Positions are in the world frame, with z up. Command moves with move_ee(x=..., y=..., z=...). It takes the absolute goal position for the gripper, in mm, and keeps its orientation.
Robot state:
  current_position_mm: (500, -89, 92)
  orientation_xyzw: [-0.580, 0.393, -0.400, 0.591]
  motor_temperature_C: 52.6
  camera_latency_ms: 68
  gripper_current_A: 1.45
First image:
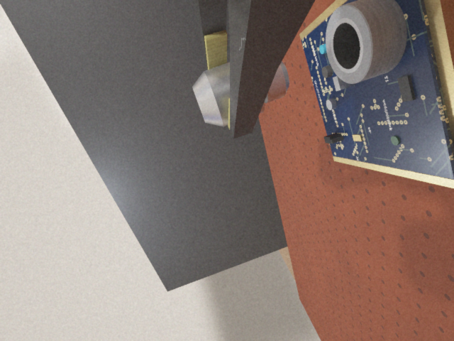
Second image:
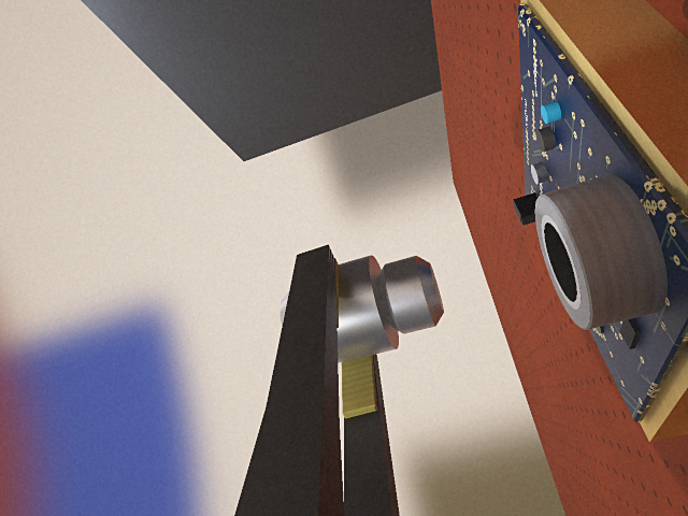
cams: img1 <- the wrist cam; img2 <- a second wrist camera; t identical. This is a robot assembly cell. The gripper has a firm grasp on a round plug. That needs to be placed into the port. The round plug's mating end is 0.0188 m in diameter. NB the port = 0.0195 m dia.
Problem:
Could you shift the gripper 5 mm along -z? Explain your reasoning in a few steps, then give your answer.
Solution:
Now at (500, -89, 92)
Move by (0, 0, -5)
x: 500 + 0 = 500
y: -89 + 0 = -89
z: 92 - 5 = 87
So: move_ee(x=500, y=-89, z=87)
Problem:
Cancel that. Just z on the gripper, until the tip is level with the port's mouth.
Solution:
move_ee(x=500, y=-89, z=63)
